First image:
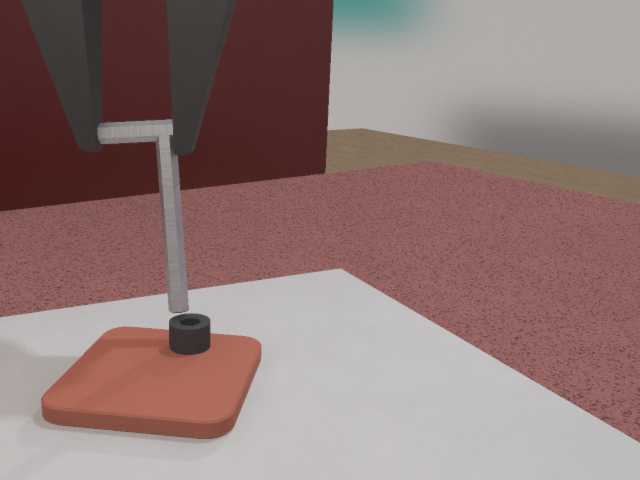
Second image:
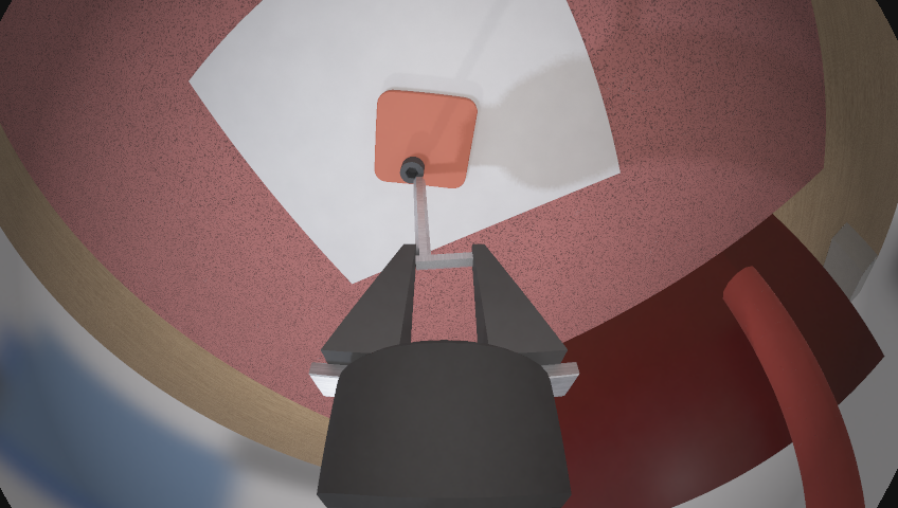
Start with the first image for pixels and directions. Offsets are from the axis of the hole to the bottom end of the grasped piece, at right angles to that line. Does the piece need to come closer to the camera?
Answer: Yes.
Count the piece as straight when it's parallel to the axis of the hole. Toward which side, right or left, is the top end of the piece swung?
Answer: left
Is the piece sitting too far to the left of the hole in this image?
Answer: Yes
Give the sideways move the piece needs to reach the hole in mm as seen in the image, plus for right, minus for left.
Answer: +4 mm
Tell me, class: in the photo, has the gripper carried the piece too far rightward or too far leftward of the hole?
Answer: It has carried it too far leftward.
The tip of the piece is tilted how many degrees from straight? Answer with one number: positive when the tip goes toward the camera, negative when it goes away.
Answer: +11°
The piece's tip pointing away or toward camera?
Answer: toward
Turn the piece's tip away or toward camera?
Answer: away
